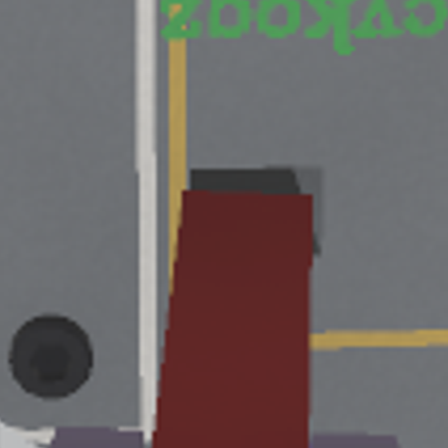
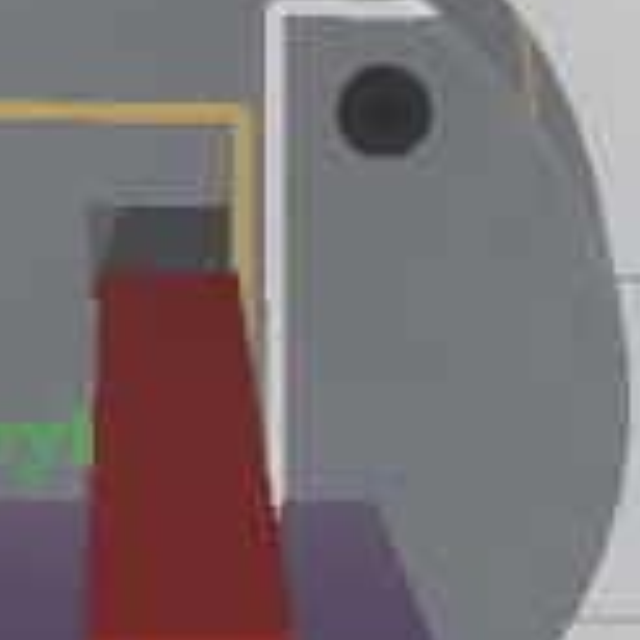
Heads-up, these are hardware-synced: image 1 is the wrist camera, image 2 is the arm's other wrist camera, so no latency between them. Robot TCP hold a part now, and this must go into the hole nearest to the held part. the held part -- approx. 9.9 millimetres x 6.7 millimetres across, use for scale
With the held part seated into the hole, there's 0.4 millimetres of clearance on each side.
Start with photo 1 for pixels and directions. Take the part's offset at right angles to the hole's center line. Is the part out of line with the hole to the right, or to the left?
left

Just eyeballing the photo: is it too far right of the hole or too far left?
It's too far left.

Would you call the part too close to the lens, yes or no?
Yes

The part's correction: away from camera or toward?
Away from the camera.

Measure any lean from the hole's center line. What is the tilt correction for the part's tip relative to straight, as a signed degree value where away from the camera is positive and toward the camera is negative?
+2.2°

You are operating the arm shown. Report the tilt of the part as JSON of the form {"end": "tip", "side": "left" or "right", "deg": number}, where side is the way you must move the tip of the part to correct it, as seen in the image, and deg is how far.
{"end": "tip", "side": "left", "deg": 7.5}

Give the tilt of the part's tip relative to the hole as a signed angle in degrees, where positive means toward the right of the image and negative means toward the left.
+7.5°

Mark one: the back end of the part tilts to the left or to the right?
left
